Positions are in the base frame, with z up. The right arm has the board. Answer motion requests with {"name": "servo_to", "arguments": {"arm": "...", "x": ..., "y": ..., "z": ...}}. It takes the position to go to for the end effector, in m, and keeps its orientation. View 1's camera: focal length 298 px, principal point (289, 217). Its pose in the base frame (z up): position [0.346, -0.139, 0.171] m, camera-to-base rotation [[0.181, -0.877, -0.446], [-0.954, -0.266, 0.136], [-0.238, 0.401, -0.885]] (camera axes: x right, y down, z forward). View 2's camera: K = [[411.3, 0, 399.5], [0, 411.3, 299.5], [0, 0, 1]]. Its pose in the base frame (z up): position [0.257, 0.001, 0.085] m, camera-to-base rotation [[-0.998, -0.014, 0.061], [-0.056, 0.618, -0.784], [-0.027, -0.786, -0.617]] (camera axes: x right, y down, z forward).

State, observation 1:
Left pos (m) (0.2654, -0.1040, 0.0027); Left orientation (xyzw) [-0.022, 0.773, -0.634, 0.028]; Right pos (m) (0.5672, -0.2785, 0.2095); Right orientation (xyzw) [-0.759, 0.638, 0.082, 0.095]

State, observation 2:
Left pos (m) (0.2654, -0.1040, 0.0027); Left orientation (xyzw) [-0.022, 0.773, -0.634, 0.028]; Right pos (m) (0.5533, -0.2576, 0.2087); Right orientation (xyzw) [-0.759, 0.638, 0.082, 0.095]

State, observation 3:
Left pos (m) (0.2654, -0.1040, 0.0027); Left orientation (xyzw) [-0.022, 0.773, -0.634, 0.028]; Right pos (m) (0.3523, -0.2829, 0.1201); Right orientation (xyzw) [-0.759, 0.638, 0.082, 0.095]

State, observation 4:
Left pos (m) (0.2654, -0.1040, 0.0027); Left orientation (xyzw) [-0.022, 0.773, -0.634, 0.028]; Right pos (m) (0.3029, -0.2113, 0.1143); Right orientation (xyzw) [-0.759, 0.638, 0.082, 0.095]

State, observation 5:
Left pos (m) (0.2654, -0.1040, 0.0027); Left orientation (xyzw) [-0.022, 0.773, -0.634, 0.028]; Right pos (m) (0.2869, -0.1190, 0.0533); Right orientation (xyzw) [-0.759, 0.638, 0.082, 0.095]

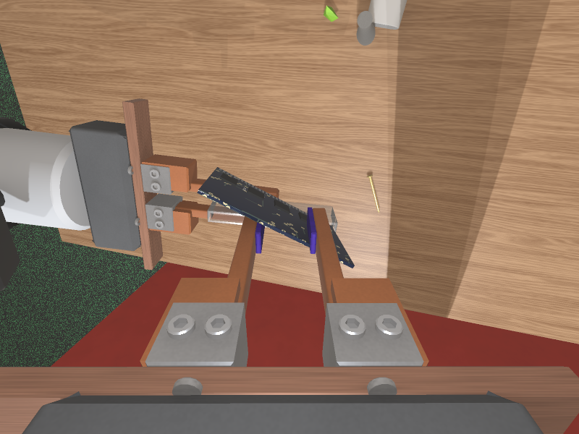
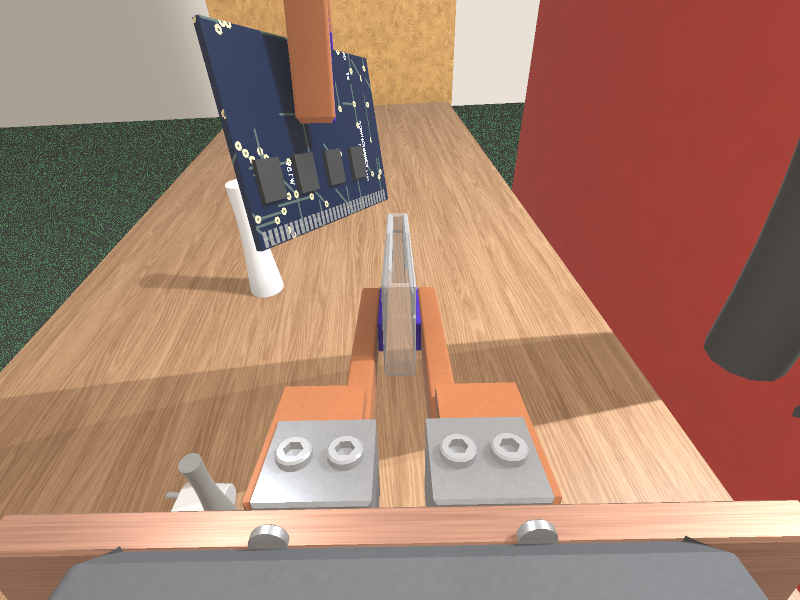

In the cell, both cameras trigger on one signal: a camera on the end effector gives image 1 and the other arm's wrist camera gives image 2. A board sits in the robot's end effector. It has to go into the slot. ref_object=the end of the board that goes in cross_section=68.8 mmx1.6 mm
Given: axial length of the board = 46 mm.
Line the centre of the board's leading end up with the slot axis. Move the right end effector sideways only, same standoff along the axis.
{"name": "servo_to", "arguments": {"arm": "right", "x": 0.2693, "y": -0.1195, "z": 0.0532}}
